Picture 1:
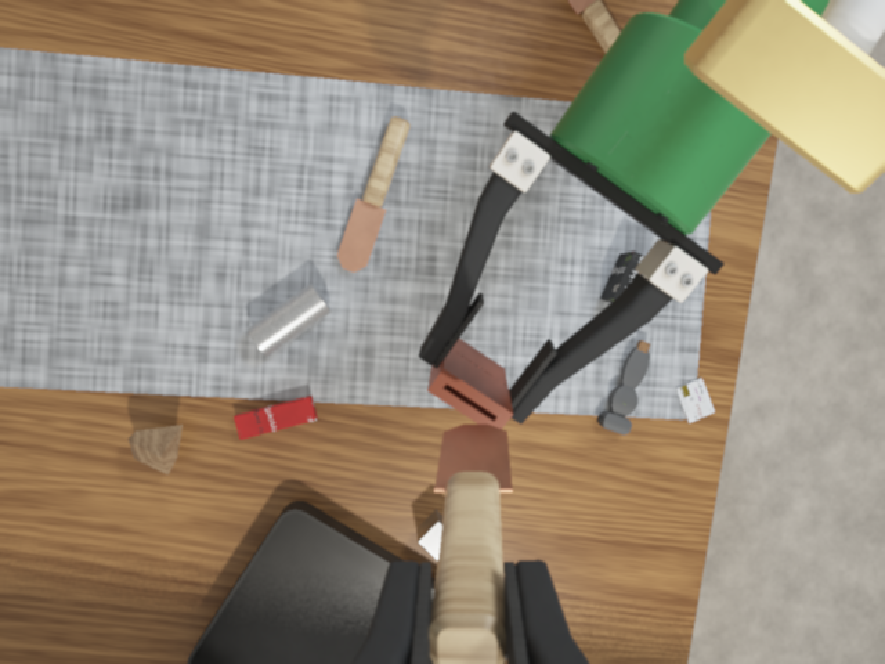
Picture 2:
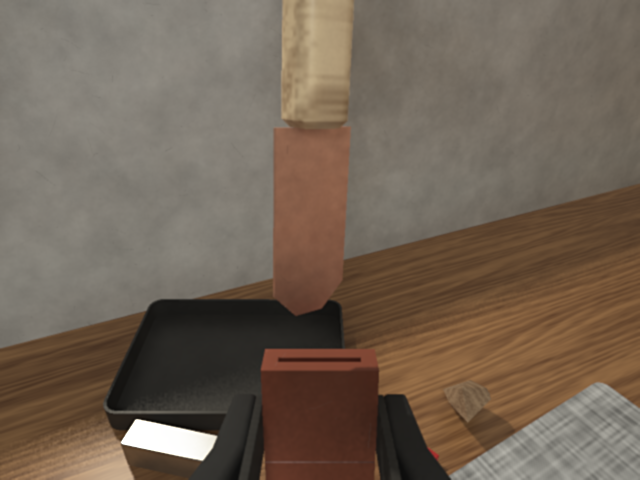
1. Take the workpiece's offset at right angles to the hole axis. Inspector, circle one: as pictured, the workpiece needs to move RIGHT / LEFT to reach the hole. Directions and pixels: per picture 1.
Left

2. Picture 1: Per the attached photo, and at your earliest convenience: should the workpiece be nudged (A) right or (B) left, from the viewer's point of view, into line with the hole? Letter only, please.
B

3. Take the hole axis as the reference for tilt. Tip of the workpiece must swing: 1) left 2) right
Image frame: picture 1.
1

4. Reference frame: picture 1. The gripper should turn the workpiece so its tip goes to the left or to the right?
So the tip goes to the left.

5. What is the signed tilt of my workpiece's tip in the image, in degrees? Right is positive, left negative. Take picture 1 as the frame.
2°

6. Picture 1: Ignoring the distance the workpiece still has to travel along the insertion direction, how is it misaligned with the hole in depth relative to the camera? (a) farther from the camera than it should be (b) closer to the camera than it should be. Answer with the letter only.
a

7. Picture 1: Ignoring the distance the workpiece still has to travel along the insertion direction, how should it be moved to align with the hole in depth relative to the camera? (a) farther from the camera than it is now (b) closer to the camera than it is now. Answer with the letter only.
b

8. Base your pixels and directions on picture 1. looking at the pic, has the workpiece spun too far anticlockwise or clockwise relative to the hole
anticlockwise

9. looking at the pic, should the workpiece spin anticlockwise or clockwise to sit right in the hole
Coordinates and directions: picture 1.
clockwise

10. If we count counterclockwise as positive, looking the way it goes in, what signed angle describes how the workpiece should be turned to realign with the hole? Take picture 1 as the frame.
-36°
